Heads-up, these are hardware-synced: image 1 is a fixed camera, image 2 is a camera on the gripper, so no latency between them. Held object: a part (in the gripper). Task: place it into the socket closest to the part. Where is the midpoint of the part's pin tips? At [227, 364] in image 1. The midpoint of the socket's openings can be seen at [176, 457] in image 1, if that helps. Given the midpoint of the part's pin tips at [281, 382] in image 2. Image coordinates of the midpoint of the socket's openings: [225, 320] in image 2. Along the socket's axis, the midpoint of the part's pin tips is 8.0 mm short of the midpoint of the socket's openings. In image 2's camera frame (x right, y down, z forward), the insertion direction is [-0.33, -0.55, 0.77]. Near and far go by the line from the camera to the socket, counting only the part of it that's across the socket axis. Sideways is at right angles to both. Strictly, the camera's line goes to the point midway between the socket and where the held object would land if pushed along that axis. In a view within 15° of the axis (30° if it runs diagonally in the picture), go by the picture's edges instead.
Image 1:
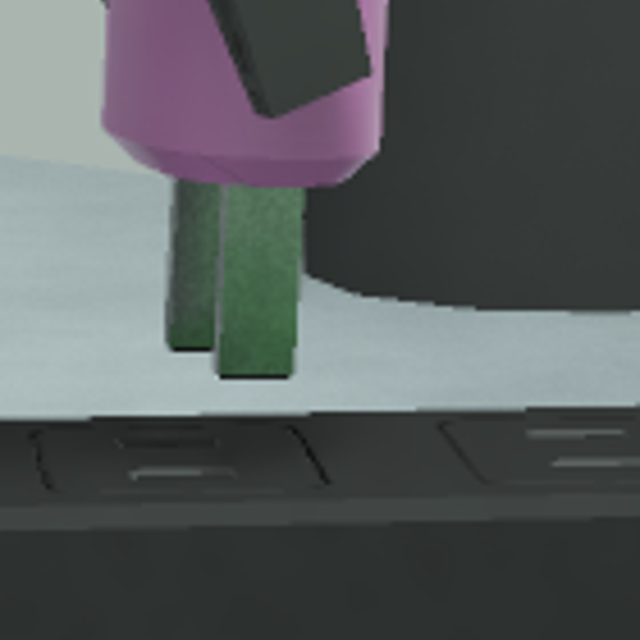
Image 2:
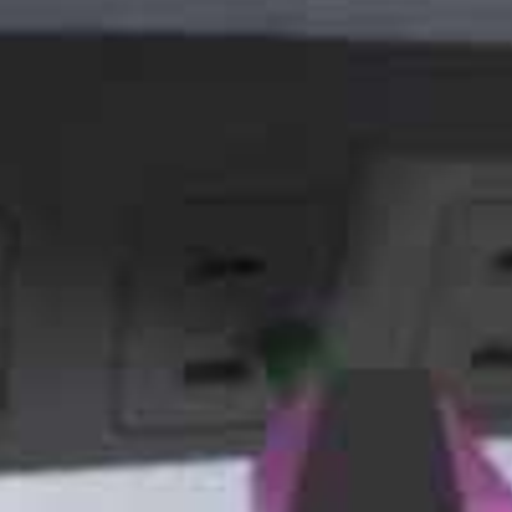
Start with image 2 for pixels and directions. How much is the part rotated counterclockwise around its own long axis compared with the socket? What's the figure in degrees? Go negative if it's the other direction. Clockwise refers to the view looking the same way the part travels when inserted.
+13
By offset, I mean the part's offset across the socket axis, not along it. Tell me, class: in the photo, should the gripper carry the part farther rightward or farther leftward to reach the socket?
It should carry it farther leftward.
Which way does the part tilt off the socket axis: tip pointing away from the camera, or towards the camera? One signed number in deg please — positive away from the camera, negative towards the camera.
-1
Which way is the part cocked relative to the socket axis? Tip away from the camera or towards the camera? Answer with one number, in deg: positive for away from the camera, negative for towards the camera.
-1
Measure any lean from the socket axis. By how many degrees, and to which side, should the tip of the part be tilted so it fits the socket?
3° to the right
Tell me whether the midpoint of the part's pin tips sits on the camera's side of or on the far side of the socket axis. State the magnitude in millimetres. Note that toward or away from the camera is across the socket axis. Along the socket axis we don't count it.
Far side, 4.3 mm
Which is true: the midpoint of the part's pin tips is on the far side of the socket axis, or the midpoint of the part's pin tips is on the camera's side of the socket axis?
Far side
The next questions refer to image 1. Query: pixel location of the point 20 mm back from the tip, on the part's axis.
[240, 115]
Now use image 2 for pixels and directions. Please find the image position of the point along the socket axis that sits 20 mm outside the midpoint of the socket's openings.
[285, 433]
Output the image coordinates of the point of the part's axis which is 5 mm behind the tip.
[299, 410]
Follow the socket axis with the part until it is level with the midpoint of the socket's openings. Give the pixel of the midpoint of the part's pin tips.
[257, 340]
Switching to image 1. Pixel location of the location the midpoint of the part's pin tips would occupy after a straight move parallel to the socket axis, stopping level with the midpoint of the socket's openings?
[228, 462]
